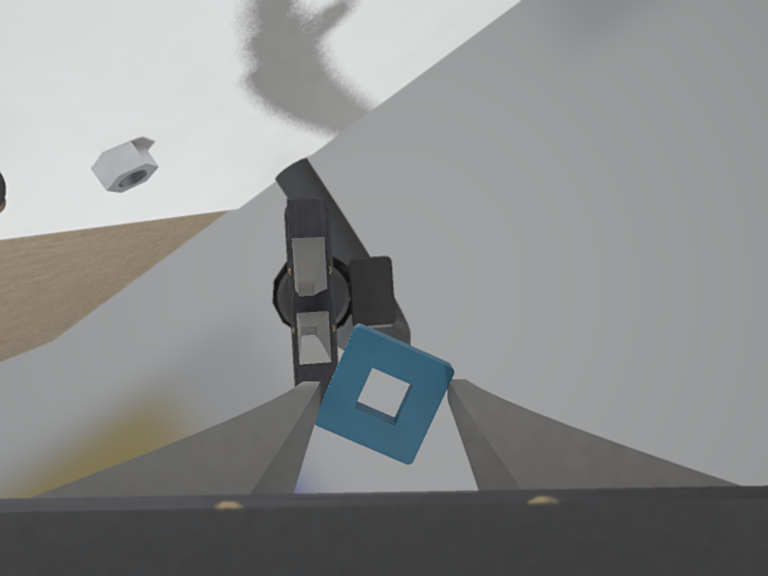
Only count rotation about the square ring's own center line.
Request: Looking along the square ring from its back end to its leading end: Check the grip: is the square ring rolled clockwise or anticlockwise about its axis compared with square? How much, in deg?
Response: Clockwise, 25°

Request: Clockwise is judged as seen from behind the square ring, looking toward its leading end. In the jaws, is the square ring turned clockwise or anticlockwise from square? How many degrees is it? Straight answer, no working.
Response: Clockwise, 25°

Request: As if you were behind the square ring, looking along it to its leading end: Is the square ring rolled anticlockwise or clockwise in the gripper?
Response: Clockwise
